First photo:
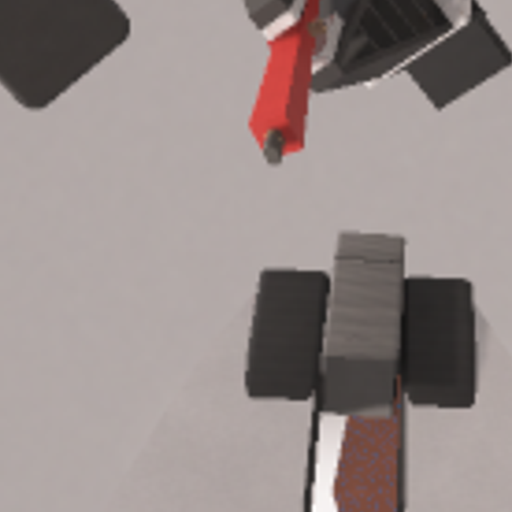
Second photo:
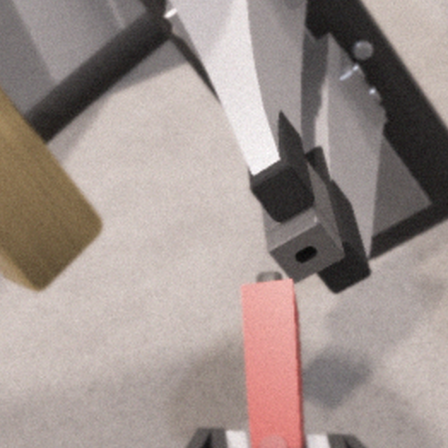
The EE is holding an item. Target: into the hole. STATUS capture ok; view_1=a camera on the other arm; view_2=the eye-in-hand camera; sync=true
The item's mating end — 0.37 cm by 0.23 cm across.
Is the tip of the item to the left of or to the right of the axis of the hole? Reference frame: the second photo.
Left

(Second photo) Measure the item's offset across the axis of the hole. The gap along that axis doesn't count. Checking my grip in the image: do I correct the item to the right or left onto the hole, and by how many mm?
Right, 6.1 mm

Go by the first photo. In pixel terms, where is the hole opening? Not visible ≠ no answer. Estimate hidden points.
(370, 263)

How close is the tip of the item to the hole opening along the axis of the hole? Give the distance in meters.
0.0253 m

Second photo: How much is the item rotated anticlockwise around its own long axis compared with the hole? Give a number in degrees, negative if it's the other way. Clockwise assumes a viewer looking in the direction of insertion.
-24

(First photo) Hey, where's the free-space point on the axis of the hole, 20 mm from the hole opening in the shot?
(377, 179)

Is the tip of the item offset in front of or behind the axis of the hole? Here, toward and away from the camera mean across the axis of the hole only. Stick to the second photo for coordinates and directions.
In front

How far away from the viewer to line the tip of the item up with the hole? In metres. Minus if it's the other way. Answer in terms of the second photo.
+0.0151

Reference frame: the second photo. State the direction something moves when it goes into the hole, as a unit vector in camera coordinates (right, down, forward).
[0.07, -0.48, 0.88]

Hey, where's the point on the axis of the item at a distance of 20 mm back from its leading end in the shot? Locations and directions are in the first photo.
(286, 84)

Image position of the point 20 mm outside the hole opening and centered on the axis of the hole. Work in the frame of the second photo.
(322, 330)

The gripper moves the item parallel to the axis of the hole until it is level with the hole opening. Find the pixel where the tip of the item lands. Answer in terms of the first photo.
(249, 258)

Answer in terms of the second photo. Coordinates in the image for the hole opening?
(306, 254)

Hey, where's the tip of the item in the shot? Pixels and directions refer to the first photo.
(271, 156)

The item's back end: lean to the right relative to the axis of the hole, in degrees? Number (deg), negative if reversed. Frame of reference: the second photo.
-3

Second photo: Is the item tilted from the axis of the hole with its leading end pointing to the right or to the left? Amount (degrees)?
3 deg right

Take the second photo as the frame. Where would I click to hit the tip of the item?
(269, 277)

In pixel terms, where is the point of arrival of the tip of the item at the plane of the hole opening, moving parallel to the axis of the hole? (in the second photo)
(256, 185)

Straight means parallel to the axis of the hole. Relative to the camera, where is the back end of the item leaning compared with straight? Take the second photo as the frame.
Away from the camera

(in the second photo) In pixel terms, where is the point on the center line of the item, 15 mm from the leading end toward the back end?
(273, 352)

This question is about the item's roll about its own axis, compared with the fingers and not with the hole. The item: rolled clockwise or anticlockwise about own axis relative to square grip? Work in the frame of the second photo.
Anticlockwise
